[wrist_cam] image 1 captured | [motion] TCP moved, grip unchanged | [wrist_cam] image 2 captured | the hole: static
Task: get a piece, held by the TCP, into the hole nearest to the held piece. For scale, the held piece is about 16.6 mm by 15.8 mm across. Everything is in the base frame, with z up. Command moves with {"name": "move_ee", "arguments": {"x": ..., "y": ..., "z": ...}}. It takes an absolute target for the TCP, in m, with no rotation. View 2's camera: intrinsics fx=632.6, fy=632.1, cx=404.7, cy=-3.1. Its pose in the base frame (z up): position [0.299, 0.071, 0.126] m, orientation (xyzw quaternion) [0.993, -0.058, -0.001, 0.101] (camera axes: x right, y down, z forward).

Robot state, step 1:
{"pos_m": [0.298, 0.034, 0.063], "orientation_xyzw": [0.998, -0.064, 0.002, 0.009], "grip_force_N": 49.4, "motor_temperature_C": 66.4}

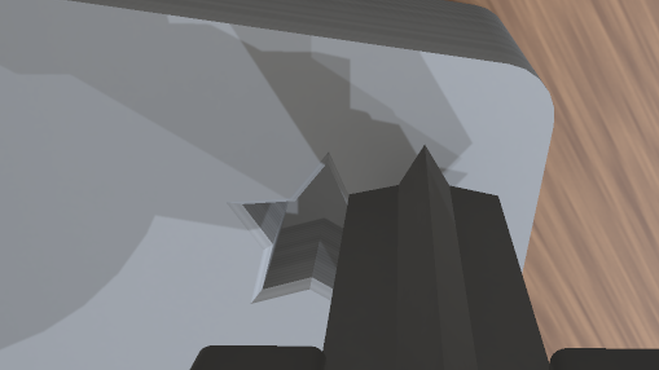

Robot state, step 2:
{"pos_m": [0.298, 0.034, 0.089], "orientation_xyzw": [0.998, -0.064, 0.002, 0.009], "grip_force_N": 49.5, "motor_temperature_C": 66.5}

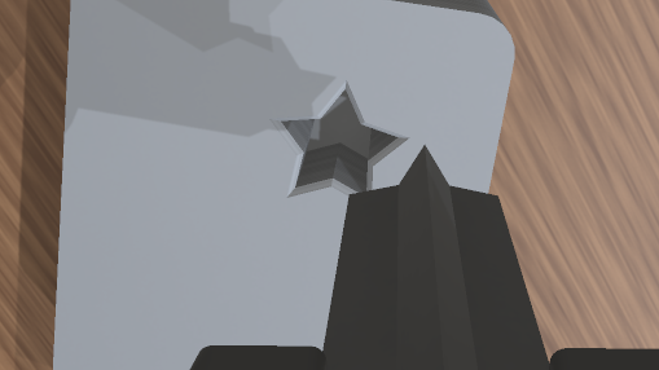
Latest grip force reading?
49.5 N

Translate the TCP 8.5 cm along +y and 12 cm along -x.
{"name": "move_ee", "arguments": {"x": 0.178, "y": 0.119, "z": 0.089}}

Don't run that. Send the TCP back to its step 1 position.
{"name": "move_ee", "arguments": {"x": 0.298, "y": 0.034, "z": 0.063}}
